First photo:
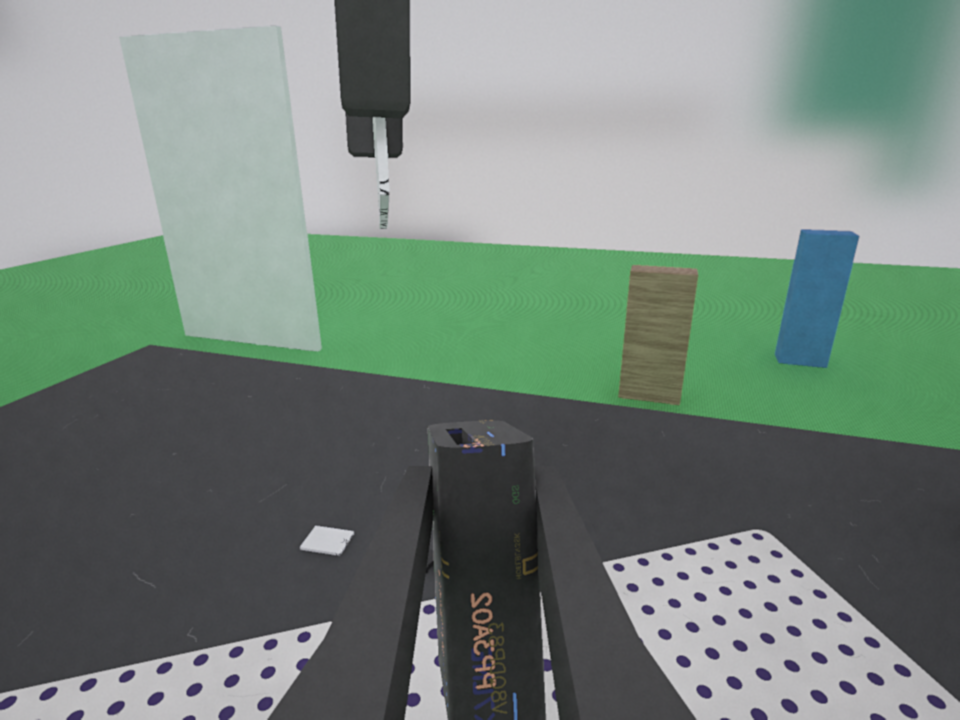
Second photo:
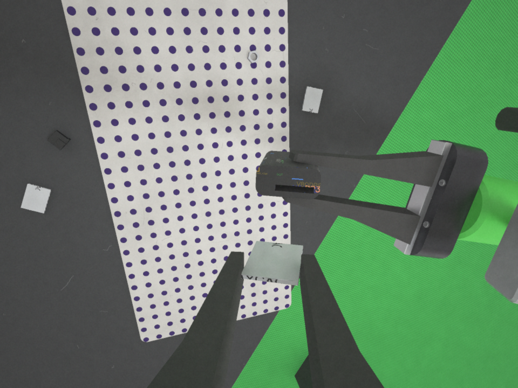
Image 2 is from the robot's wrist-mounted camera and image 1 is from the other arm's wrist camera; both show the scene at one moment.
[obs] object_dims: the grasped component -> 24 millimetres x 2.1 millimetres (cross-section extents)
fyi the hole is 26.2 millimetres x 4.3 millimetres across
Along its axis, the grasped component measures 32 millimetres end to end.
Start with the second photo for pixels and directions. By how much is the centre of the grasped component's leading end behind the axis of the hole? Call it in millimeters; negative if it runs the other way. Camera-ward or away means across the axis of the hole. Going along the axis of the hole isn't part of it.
14.9

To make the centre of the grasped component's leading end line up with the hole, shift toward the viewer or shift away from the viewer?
toward

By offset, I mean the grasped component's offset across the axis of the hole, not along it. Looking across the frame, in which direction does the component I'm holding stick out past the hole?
To the left.

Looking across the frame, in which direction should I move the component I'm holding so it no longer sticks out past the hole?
To the right.

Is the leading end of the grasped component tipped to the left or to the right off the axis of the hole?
right

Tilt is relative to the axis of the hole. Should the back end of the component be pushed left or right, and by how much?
Right, 5°

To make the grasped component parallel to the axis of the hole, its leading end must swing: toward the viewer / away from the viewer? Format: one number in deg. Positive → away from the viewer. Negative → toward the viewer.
1
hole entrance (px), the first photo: (459,435)
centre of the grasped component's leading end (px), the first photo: (384,213)
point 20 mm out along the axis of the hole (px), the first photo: (455,350)
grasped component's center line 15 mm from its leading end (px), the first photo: (380,153)
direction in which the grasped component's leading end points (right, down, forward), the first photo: [0.07, 0.99, -0.08]
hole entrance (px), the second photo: (294,189)
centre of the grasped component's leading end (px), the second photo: (279,244)
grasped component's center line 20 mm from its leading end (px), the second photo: (273,265)
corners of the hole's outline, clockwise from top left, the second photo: (275,184), (314,187), (313,193), (274,190)
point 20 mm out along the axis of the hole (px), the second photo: (294,198)
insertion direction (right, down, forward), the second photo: [0.11, -0.28, 0.95]
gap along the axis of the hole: 53.6 mm
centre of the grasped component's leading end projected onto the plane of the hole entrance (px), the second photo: (283,209)
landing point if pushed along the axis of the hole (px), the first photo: (394,436)
